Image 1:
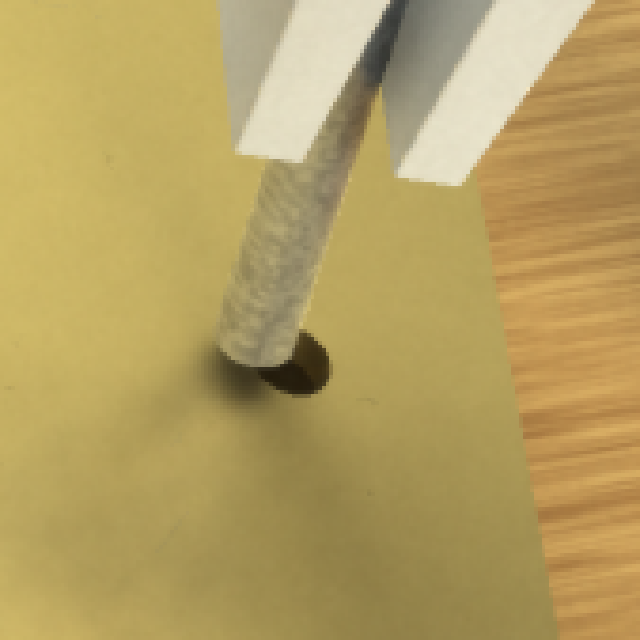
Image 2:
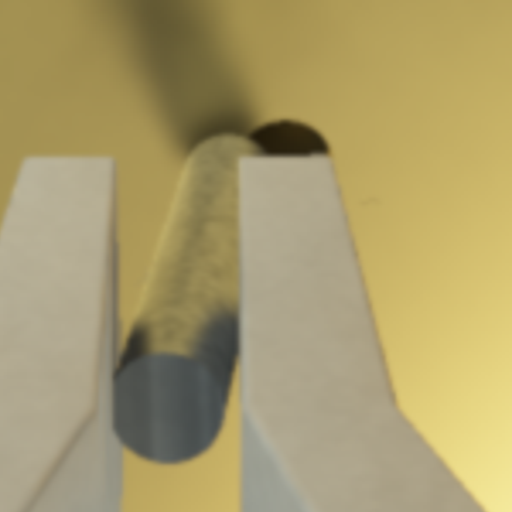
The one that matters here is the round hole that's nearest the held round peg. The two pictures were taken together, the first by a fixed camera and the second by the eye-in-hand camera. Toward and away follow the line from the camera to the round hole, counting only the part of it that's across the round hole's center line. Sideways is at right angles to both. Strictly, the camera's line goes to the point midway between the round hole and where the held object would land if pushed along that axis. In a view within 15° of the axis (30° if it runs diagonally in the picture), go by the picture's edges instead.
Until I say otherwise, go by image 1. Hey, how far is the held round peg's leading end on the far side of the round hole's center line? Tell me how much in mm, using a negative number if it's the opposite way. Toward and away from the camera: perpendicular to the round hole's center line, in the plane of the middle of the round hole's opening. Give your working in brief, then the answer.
Image 1: tip at [253, 338], round hole at [291, 360]
Image 2: tip at [229, 179], round hole at [285, 163]
Let g be the gap along the axis, d the offset away from image 1's camera, and s the offset to the right in image 1
s ≈ -3.1 mm
In image 1 it looks 0.0 mm out along the axis: 0.66 g + 0.75 d = 0.0
In image 2 it looks 0.9 mm out along the axis: 0.44 g - 0.77 d + 0.46 s = 0.9
Solving: g = 2.1 mm, d = -1.8 mm
=> -1.8
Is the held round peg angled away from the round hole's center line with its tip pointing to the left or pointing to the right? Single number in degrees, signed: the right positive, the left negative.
9
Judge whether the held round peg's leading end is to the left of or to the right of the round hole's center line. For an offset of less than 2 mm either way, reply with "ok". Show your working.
Tip at [253, 338], round hole at [291, 360]
Gap along the axis ≈ 2.1 mm
Pushed straight in, it lands at [244, 355]
Its miss has a component of 43.4 px to the left
Scale that way ≈ 13.94 px/mm
Offset = 43.4 / 13.94 = 3.1 mm
=> left
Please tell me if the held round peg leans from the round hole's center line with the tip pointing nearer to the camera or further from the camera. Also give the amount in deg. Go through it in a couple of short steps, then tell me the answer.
If it were straight, the held round peg would be seen about 42° from end-on
It's seen about 48° from end-on
Its rear end leans 48 - 42 = 6° further from the camera, so its tip points nearer to the camera
=> nearer, 6°
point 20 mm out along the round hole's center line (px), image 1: [387, 193]
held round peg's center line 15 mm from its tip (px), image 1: [302, 185]
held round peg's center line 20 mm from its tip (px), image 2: [199, 288]
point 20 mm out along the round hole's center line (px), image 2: [293, 318]
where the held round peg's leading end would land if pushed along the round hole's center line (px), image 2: [229, 164]
